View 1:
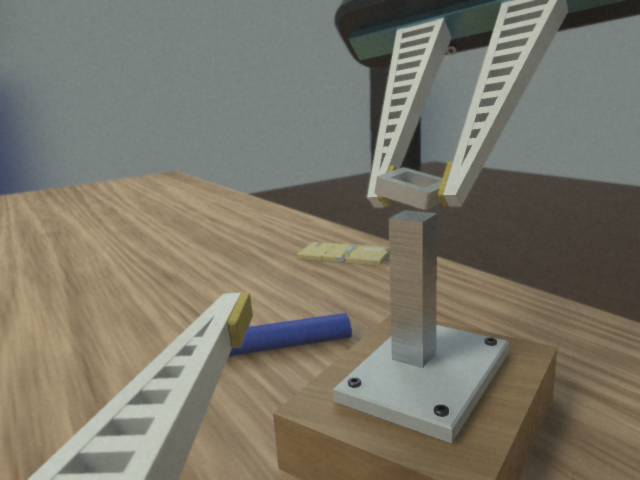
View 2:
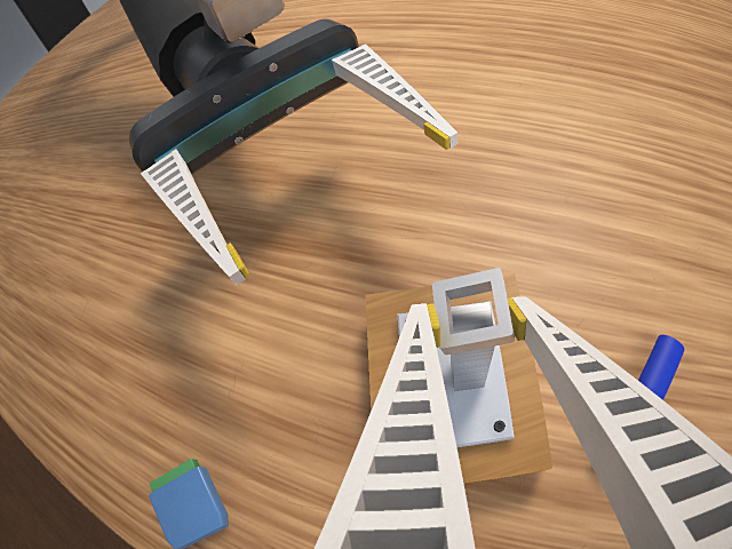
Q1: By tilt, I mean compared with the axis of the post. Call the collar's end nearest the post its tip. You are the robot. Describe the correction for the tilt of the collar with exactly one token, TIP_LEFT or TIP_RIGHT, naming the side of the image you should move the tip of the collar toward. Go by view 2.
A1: TIP_LEFT

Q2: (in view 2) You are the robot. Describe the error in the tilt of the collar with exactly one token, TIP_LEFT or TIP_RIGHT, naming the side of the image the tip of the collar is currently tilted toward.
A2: TIP_RIGHT

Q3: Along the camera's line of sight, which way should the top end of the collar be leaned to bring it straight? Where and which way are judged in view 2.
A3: Away from the camera

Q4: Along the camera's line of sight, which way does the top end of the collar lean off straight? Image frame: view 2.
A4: Toward the camera

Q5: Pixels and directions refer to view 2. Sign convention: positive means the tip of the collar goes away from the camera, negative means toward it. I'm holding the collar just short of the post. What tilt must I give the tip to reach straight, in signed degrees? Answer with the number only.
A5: -3

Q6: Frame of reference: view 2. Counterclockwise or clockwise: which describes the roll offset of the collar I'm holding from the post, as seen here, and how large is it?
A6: Clockwise, 2°.
